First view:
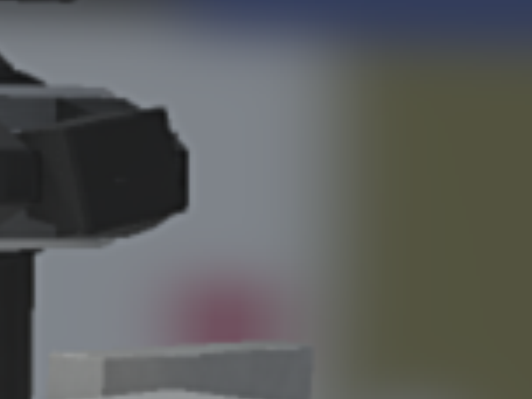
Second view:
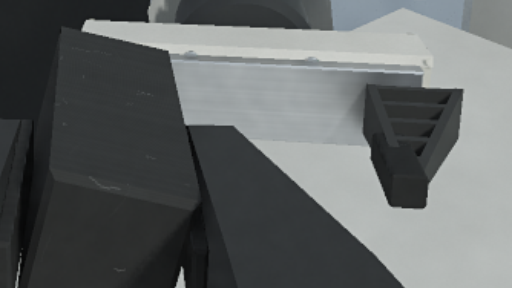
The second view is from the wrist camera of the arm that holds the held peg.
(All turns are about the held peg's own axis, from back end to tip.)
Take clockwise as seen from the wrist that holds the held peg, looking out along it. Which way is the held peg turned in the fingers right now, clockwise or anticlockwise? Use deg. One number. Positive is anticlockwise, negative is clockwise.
-13
